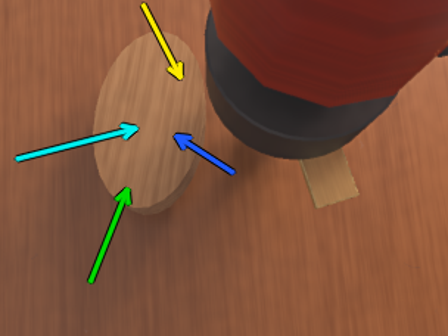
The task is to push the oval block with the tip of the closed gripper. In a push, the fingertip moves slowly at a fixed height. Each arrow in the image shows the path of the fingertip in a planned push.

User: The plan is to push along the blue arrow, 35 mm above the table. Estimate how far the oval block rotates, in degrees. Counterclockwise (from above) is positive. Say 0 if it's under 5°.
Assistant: 0
